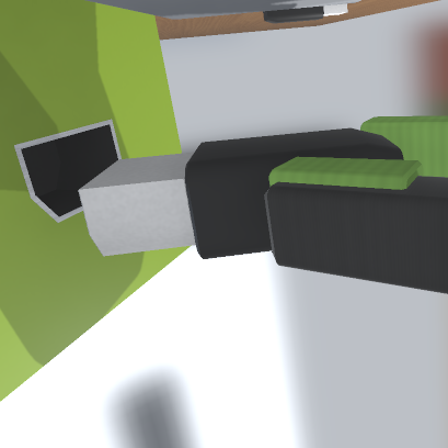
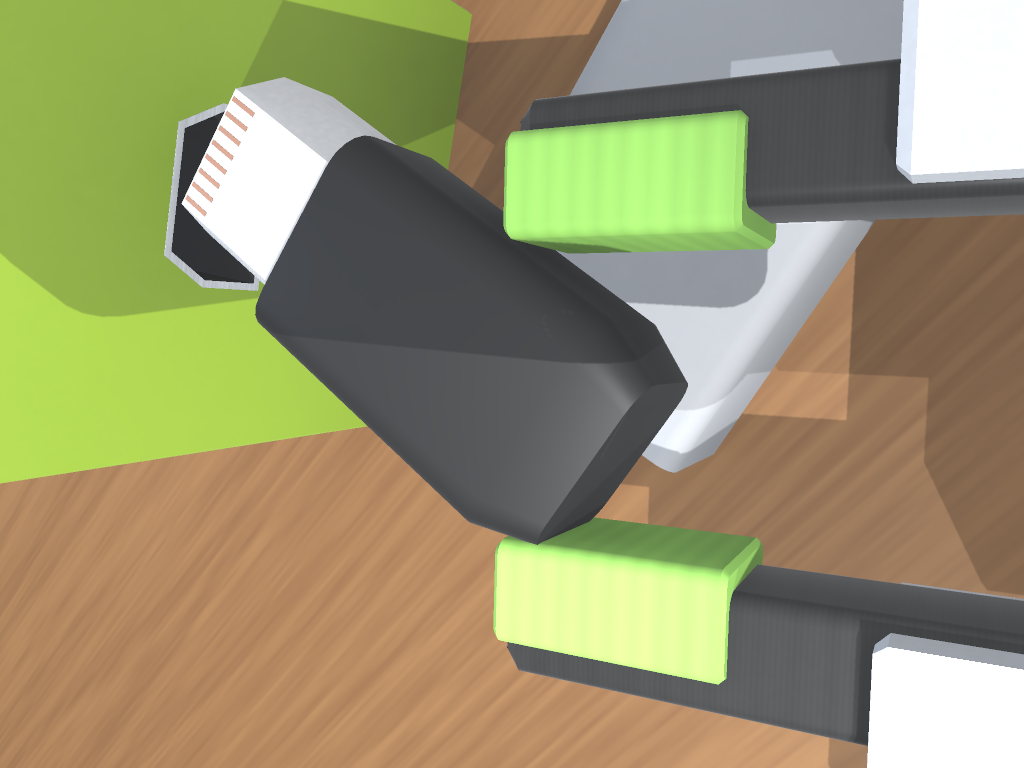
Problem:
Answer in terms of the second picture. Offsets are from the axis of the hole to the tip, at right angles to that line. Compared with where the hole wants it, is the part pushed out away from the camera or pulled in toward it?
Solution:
Pulled in

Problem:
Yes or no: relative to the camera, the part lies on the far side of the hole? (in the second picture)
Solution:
No

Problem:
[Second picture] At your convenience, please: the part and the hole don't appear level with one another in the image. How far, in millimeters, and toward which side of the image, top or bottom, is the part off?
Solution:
Toward the top, 5.0 mm

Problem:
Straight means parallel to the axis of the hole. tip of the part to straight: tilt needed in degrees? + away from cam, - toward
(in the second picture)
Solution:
-3°

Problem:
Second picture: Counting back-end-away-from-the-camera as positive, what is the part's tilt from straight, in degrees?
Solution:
-3 degrees

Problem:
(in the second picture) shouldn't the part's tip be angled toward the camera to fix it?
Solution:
yes

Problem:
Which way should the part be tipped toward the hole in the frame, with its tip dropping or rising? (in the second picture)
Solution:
dropping

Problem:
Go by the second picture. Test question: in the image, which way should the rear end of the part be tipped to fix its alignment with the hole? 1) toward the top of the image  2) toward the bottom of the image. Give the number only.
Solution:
1
